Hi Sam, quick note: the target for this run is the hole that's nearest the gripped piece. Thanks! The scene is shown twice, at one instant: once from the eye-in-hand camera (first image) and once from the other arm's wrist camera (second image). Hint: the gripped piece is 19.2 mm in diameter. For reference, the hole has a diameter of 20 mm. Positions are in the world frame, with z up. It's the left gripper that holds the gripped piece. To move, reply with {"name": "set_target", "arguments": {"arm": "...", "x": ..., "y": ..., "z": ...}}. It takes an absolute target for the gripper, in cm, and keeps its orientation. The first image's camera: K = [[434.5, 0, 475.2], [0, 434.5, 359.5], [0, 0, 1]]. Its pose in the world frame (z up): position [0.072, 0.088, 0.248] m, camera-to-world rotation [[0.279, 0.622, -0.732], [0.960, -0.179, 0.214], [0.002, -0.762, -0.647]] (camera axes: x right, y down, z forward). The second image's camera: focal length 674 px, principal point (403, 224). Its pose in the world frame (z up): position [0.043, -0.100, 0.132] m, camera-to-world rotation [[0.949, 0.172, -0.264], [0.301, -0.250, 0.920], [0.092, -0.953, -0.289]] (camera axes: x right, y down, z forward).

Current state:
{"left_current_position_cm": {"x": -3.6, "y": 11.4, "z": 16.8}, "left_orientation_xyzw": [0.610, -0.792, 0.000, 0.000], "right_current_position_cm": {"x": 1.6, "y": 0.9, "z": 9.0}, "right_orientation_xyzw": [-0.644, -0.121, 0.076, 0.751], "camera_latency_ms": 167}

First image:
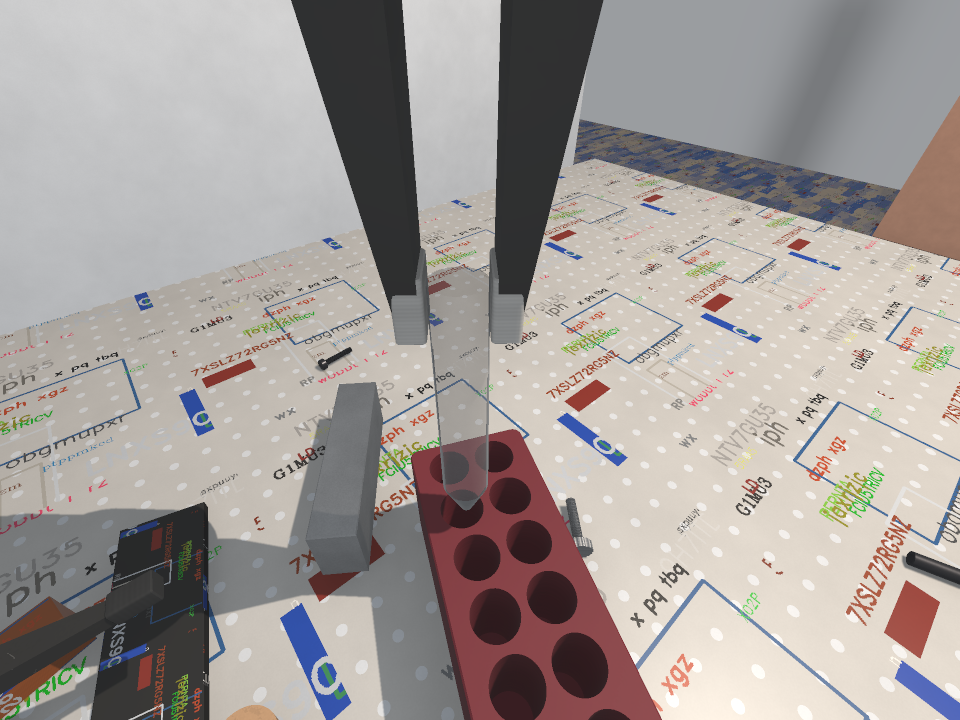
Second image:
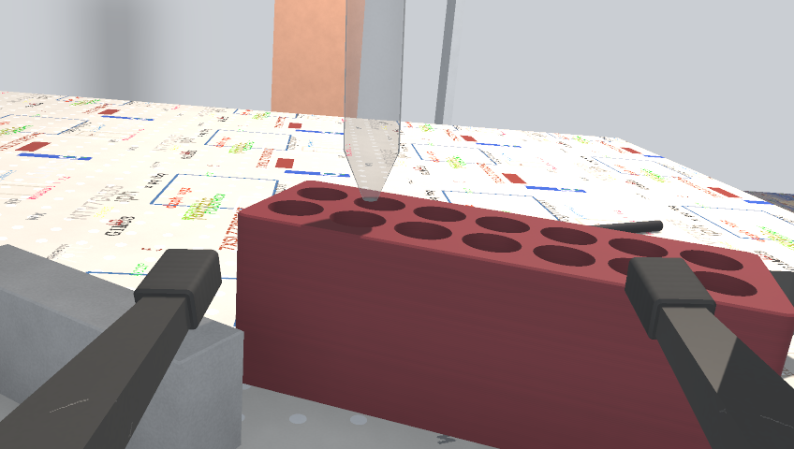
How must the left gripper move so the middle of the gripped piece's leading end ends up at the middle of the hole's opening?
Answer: {"name": "set_target", "arguments": {"arm": "left", "x": -4.0, "y": 11.3, "z": 16.1}}
